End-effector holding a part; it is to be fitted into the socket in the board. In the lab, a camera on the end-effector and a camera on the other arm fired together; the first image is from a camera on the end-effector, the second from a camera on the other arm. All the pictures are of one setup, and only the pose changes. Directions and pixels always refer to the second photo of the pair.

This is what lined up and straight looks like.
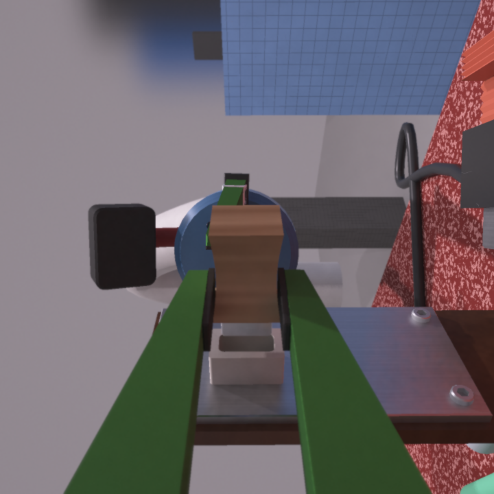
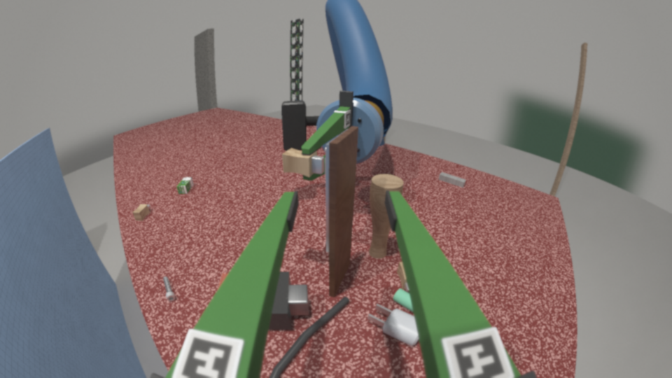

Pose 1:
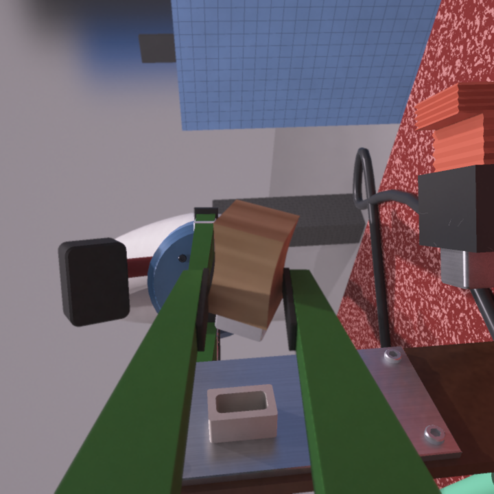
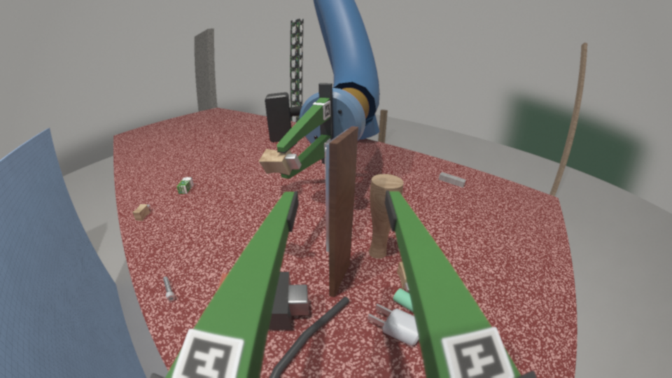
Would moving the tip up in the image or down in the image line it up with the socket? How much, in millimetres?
0.0 mm
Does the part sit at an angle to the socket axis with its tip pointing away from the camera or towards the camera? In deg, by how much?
Towards, 3°
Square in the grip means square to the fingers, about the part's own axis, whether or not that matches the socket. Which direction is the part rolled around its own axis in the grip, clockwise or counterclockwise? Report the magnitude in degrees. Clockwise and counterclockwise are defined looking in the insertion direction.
Clockwise, 19°
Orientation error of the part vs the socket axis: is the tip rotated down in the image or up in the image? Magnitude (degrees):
Up, 7°
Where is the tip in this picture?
[297, 161]
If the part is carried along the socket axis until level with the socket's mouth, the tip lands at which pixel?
[328, 166]
